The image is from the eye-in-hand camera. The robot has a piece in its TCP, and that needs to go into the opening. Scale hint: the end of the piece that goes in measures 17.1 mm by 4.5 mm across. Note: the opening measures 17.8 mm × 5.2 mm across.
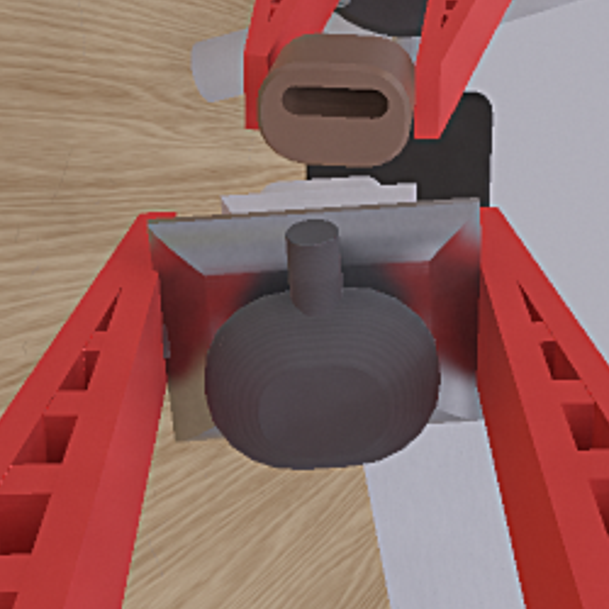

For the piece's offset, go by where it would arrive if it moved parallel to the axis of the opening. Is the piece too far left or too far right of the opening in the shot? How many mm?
Right, 2.7 mm
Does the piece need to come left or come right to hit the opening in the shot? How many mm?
Left, 2.7 mm
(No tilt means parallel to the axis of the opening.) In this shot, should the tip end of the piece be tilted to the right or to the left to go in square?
It should be tilted to the right.
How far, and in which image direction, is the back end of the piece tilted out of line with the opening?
9° to the right
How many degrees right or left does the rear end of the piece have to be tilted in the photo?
9° left.
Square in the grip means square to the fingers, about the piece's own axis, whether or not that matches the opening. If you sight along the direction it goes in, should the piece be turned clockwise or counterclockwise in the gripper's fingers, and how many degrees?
Clockwise, 3 degrees
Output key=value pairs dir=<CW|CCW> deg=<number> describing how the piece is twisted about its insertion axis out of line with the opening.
dir=CCW deg=3
